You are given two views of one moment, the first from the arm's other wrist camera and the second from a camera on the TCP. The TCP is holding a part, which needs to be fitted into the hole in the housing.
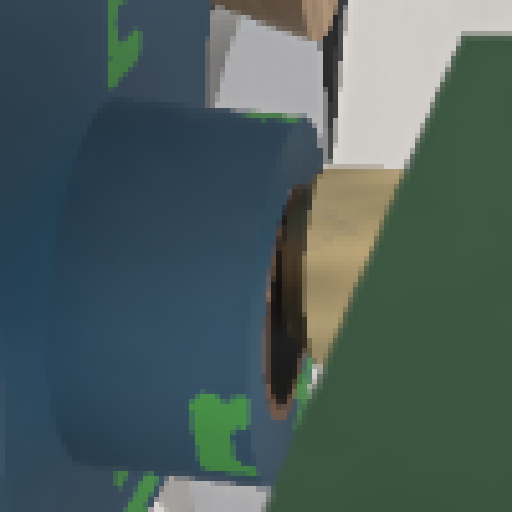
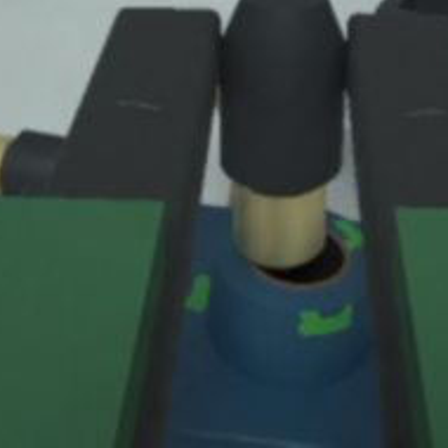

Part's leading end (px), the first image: (296, 265)
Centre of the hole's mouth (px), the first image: (289, 302)
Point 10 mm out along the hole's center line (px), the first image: (447, 319)
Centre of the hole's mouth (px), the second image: (297, 253)
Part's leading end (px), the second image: (278, 248)
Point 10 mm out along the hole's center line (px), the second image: (303, 189)
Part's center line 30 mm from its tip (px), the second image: (283, 48)
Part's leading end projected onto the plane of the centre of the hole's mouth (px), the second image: (278, 251)
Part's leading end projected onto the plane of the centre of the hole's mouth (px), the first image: (289, 264)
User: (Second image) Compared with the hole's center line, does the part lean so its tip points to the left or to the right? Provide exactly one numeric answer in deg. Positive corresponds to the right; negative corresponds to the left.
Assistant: +3
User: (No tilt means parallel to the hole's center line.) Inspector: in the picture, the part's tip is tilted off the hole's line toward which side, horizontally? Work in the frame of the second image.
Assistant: Right
